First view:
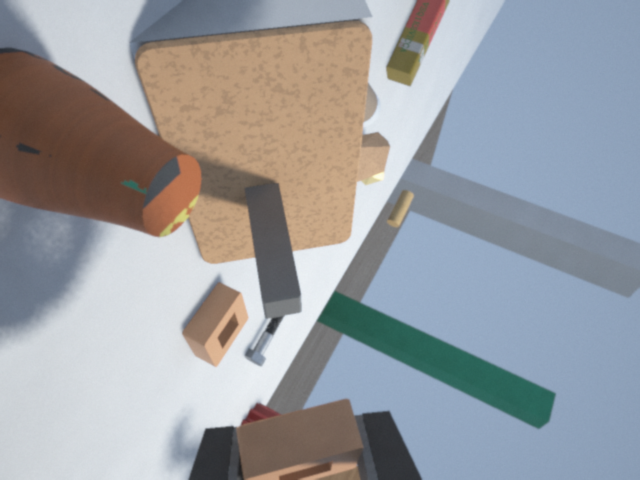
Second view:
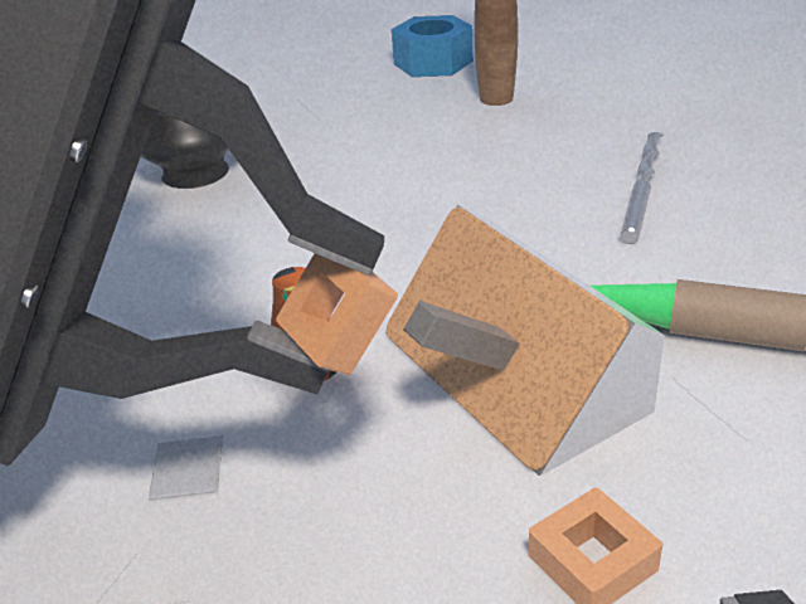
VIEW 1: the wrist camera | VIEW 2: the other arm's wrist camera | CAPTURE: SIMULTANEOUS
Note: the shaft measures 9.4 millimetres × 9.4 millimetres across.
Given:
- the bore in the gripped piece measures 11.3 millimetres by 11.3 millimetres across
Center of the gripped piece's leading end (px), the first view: [295, 425]
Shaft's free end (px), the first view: [283, 308]
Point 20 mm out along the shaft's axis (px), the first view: [297, 389]
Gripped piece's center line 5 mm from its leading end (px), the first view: [300, 449]
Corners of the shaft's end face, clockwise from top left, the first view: [264, 303], [299, 297], [300, 313], [267, 318]
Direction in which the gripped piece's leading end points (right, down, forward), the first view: [-0.25, -0.81, 0.54]
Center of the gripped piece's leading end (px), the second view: [350, 313]
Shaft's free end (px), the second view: [419, 322]
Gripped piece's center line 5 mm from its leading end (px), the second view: [335, 307]
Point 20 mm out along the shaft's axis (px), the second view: [365, 305]
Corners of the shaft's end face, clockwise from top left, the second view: [418, 302], [435, 317], [420, 343], [403, 328]
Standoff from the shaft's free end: 27 mm
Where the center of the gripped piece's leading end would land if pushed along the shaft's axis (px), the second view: [424, 335]
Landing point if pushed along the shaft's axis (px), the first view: [276, 316]
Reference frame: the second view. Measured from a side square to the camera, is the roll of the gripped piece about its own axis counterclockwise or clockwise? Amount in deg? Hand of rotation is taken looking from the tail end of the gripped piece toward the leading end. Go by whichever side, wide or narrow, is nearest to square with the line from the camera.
Clockwise, 16 degrees
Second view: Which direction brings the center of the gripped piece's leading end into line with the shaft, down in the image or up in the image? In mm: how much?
Up, 3 mm
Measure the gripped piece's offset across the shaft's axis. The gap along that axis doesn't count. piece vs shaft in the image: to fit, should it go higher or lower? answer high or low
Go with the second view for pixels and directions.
high
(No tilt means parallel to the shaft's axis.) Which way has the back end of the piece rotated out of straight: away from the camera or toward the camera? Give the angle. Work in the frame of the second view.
Toward the camera, 2°
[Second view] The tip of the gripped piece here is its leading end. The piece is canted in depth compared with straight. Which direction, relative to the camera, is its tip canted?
Away from the camera
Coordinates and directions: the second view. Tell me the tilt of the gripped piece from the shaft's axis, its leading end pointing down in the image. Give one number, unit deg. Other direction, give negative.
3
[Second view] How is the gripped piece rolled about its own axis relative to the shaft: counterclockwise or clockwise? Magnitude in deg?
0 degrees
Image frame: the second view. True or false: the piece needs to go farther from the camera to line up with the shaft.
True
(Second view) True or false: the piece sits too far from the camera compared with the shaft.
False
